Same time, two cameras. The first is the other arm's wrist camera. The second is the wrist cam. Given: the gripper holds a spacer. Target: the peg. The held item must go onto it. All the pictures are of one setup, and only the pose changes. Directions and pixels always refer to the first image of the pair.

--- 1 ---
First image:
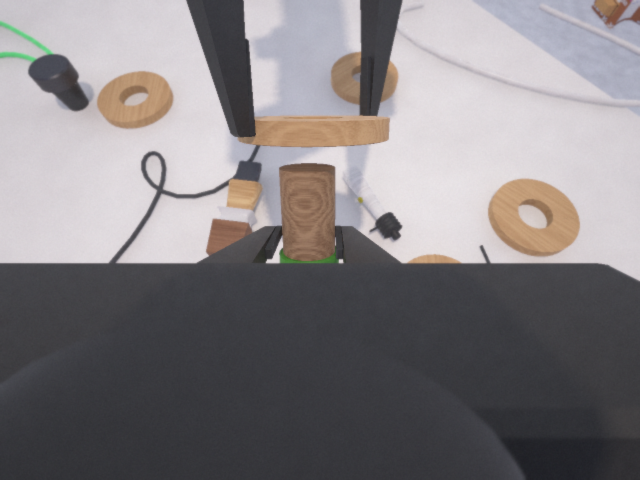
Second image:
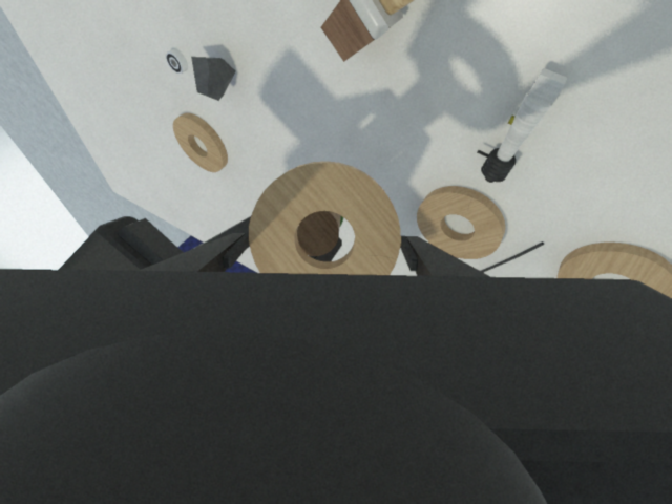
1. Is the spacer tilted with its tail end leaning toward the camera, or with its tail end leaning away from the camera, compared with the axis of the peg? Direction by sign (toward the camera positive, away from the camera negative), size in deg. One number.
0

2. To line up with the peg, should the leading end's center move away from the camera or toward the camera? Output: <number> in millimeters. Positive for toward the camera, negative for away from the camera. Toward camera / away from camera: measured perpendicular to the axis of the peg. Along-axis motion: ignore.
5.4
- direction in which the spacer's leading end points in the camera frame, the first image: [0.00, 0.94, 0.35]

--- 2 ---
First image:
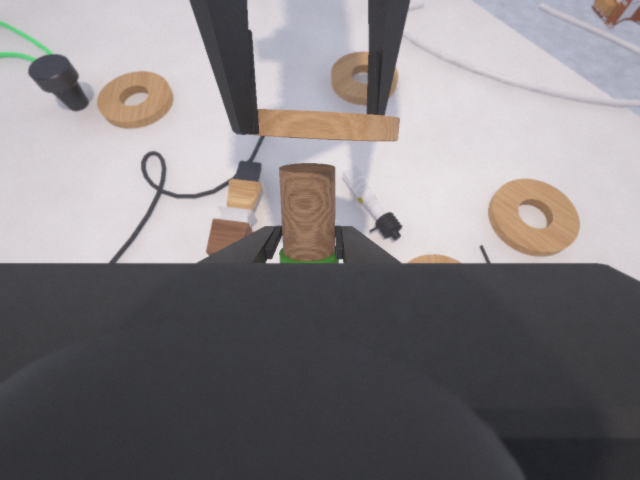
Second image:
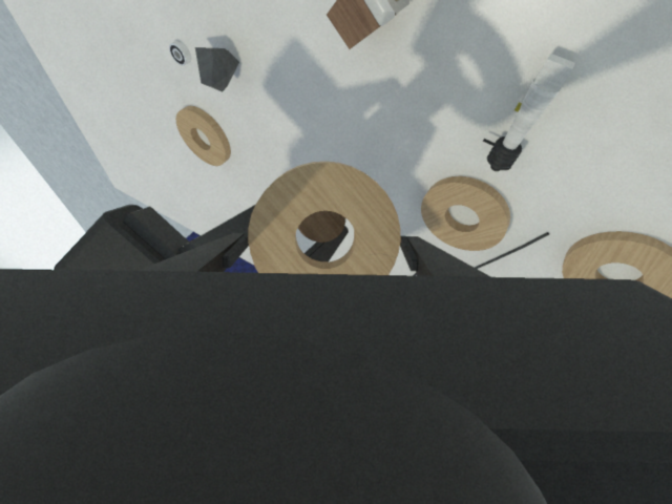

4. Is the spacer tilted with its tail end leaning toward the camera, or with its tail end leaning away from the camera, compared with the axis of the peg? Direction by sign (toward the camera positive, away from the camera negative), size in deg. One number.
-3

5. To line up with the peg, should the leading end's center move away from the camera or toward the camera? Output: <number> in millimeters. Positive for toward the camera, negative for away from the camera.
-1.1
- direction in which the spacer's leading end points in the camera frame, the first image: [-0.05, 0.96, 0.29]

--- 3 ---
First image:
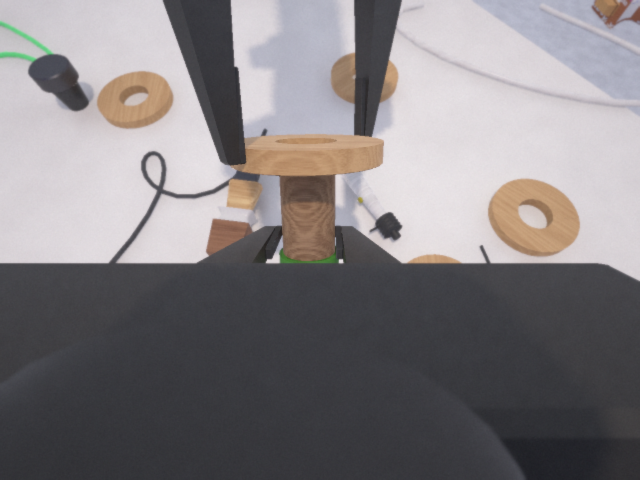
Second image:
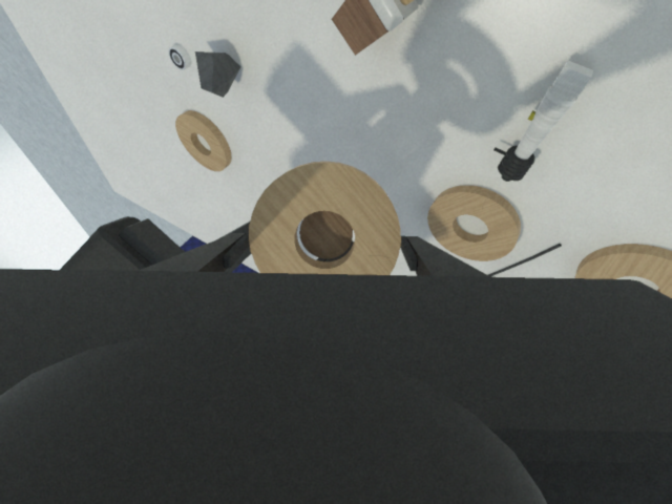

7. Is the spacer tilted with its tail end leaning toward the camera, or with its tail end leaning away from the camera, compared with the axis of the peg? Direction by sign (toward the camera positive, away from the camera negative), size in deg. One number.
0

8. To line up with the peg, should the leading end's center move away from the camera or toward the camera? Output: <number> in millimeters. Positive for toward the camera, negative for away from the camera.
0.2
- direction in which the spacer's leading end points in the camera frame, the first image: [0.01, 0.94, 0.35]
